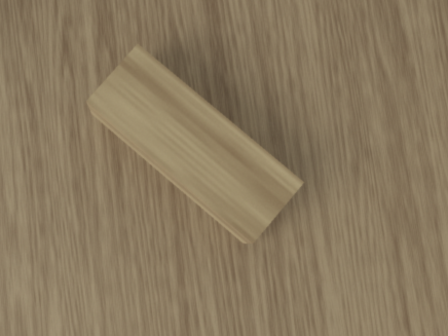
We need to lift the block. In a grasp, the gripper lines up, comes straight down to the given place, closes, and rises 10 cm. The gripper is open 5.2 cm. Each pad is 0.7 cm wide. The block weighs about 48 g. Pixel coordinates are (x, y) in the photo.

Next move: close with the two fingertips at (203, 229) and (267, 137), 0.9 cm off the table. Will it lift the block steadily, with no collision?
Yes.
